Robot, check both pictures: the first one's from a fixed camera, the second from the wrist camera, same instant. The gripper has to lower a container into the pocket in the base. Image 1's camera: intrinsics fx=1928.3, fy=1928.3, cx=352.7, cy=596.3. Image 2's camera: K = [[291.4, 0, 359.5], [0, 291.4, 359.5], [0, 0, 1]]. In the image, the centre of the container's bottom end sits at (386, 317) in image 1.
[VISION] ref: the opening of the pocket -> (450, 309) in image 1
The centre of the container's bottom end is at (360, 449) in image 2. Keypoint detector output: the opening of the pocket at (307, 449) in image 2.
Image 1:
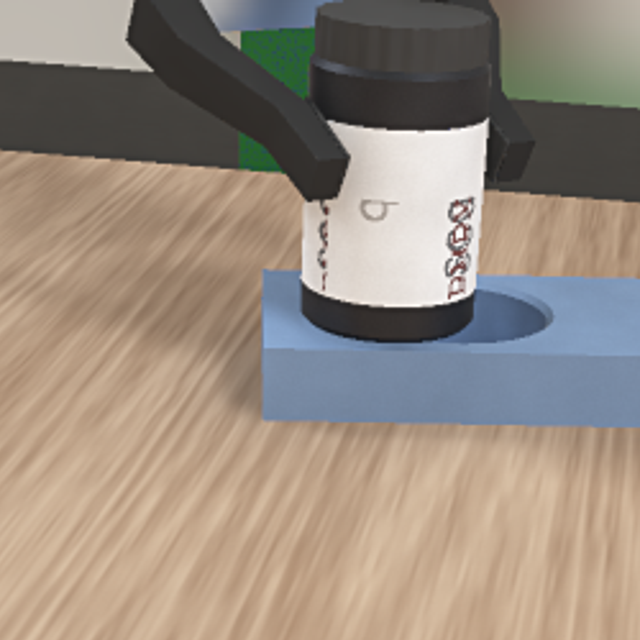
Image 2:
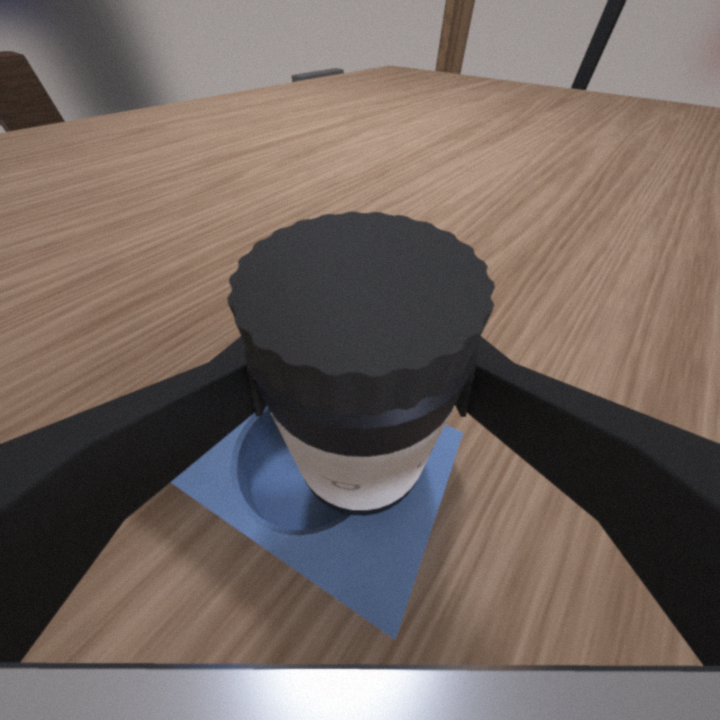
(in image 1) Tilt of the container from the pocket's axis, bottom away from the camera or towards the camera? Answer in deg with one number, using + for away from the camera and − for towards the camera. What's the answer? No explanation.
-1
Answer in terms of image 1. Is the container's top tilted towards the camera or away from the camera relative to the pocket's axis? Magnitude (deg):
away, 1 degree
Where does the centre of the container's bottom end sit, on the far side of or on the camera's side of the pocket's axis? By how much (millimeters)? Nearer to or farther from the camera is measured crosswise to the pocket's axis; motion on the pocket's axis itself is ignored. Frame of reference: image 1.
camera's side, 13.0 mm
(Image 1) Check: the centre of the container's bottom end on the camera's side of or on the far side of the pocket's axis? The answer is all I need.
camera's side
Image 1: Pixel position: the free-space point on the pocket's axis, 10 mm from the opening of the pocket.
(452, 278)
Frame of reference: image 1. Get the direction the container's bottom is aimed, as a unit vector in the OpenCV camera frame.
[-0.05, 0.90, 0.44]
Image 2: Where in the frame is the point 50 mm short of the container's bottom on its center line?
(360, 386)
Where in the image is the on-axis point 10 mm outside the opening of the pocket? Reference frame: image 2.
(304, 440)
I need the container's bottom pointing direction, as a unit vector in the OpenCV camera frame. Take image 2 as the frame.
[0.00, 0.62, 0.78]
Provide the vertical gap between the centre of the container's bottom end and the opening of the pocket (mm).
0.4 mm
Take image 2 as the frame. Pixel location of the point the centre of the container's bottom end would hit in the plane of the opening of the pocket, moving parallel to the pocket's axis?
(360, 449)
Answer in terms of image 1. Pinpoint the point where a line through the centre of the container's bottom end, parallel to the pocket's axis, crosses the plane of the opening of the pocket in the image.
(386, 319)
